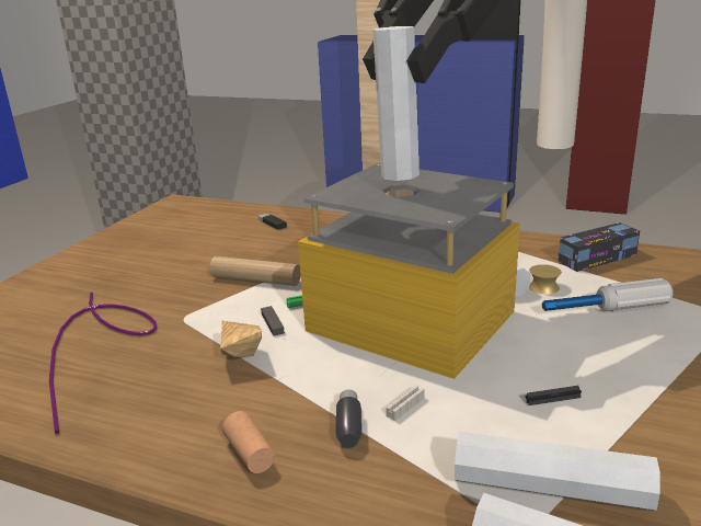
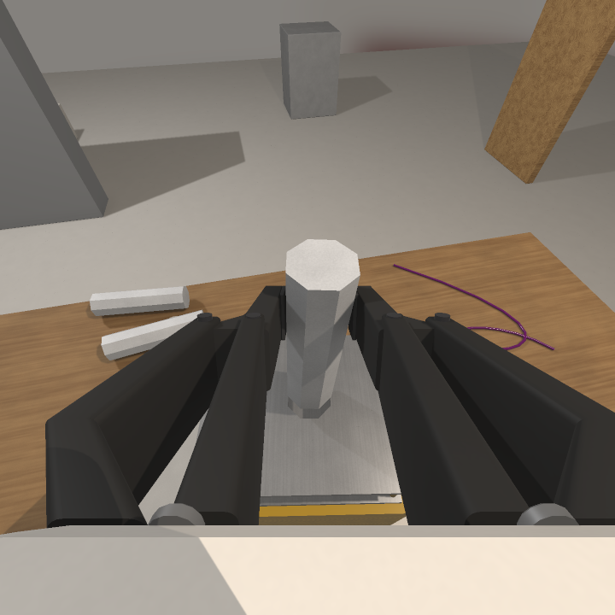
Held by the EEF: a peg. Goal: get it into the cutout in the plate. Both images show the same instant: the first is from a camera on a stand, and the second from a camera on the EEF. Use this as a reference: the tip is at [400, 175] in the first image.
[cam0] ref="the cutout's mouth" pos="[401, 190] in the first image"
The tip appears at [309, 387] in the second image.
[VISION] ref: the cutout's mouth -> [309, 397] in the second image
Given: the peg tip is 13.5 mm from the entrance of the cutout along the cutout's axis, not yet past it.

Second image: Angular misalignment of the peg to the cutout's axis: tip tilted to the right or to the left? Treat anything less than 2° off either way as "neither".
Left
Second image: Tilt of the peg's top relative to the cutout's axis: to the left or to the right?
Right
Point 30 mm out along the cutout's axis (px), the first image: [400, 155]
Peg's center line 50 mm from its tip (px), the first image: [397, 114]
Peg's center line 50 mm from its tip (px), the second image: [313, 348]
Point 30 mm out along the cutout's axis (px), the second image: [309, 378]
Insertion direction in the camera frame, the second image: [0.00, 0.63, 0.78]
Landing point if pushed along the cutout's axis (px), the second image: [309, 396]
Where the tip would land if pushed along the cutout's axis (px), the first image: [400, 191]
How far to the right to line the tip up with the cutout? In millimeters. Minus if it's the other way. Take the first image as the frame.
+0.7
